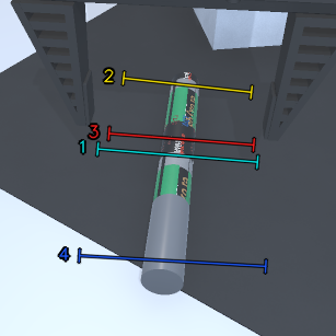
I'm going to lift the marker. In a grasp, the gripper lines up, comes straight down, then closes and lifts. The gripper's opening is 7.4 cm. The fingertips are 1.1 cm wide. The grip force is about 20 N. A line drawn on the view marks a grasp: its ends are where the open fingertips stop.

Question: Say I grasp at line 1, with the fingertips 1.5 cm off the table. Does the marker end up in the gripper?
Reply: No.
